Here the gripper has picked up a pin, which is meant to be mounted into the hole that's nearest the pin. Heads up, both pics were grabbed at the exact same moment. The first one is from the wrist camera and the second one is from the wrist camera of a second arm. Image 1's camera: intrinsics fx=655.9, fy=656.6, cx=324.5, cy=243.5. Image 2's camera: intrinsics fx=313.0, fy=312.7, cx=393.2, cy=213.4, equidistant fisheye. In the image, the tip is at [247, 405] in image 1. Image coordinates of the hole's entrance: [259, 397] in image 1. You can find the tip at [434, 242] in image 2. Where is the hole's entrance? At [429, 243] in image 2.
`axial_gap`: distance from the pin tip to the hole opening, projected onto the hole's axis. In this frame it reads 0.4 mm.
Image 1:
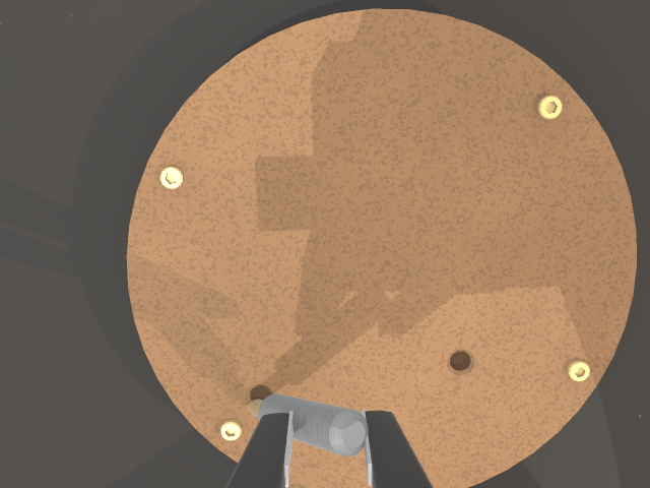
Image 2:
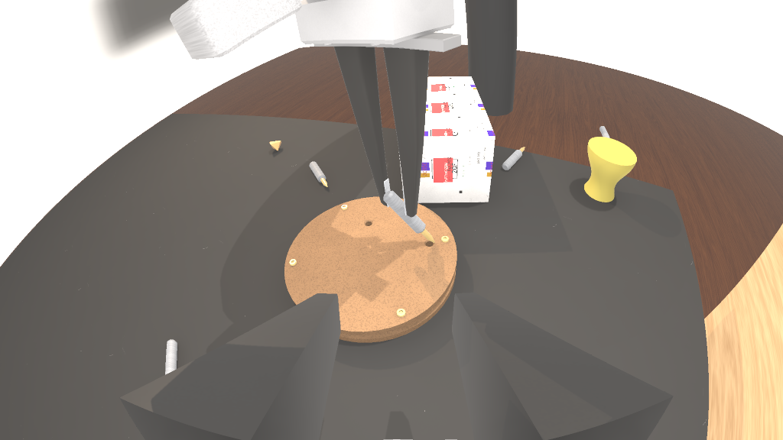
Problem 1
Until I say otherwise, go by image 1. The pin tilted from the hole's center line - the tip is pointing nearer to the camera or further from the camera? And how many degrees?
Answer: further, 26°

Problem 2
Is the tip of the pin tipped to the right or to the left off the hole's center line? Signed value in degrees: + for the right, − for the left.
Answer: -23

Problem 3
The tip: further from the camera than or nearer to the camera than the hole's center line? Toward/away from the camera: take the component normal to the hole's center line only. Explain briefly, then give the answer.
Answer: Image 1: tip at [247, 405], hole at [259, 397]
Image 2: tip at [434, 242], hole at [429, 243]
Let g be the gap along the axis, d the offset away from image 1's camera, and s the offset to the right in image 1
s ≈ -2.8 mm
In image 1 it looks 2.9 mm out along the axis: 0.44 g + 0.9 d + 0.01 s = 2.9
In image 2 it looks 0.1 mm out along the axis: 0.67 g + 0.48 d + 0.56 s = 0.1
Solving: g = 0.2 mm, d = 3.1 mm
So: further

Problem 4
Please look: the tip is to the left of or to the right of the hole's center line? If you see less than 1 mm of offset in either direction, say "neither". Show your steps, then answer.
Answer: Tip at [247, 405], hole at [259, 397]
Gap along the axis ≈ 0.4 mm
Pushed straight in, it lands at [248, 404]
Its miss has a component of 9.6 px to the left
Scale that way ≈ 3.42 px/mm
Offset = 9.6 / 3.42 = 2.8 mm
So: left

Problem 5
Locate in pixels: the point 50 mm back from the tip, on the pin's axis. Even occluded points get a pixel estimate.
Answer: [330, 427]

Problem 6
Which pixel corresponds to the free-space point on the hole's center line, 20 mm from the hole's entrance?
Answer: [252, 430]

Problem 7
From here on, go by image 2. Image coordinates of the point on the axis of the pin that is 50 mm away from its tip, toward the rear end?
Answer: [395, 203]

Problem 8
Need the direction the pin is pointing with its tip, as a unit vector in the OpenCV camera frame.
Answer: [0.63, 0.62, 0.46]

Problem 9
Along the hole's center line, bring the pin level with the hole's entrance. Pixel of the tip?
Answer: [434, 243]

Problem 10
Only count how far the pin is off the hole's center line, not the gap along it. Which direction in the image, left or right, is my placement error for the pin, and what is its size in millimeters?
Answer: Right, 4.2 mm

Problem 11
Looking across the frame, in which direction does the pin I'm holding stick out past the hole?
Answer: To the right.
